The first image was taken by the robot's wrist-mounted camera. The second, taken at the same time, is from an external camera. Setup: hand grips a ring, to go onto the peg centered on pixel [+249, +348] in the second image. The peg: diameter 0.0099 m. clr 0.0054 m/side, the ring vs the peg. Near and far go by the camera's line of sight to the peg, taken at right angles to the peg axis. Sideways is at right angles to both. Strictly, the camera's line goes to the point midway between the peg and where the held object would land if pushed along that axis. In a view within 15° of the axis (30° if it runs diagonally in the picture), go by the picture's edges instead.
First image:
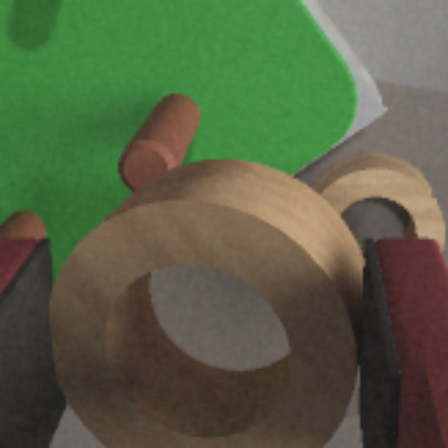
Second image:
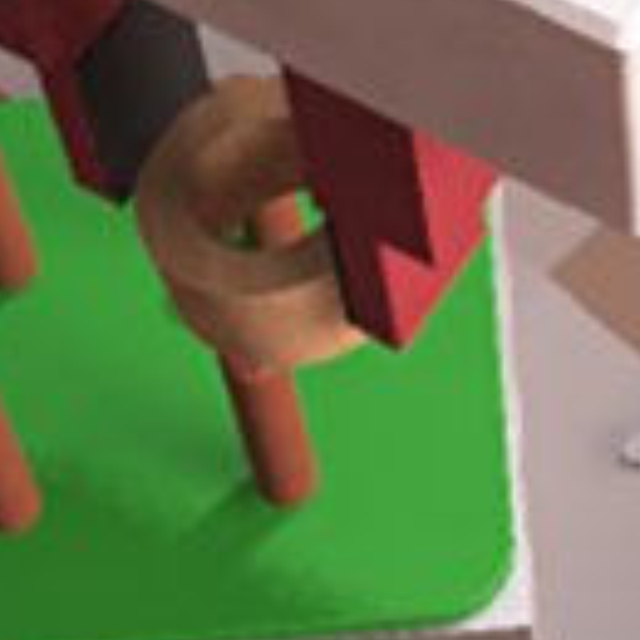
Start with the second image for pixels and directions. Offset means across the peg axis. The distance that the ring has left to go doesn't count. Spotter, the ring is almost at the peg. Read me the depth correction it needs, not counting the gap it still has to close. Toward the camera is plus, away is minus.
-14.9 mm
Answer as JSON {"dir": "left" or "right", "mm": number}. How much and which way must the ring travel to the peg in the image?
{"dir": "left", "mm": 9.6}
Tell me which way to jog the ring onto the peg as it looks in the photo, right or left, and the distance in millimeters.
Left, 9.6 millimeters
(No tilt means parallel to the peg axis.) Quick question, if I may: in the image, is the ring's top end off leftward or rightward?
It is off 6° leftward.
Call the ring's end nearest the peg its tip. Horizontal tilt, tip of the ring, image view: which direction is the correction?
Left
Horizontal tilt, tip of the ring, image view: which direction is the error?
Right
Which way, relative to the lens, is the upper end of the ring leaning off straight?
Away from the lens
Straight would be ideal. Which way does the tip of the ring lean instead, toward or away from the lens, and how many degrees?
Toward the lens, 6°
